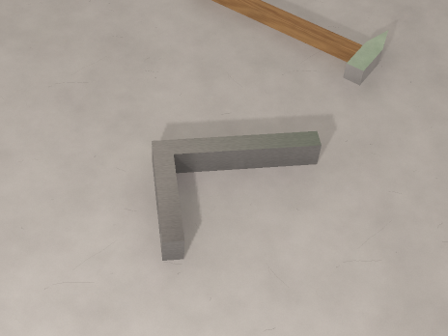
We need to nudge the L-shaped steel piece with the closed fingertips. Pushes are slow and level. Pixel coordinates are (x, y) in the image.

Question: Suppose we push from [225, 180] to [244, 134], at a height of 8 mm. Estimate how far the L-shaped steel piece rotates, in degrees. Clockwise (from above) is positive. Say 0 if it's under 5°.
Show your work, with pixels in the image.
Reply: In the image, it goes mostly up.
The center of mass is at [210, 172].
The push's line passes right of the center of mass.
Pushing up, right of the center of mass, turns it counterclockwise.
Answer: -18
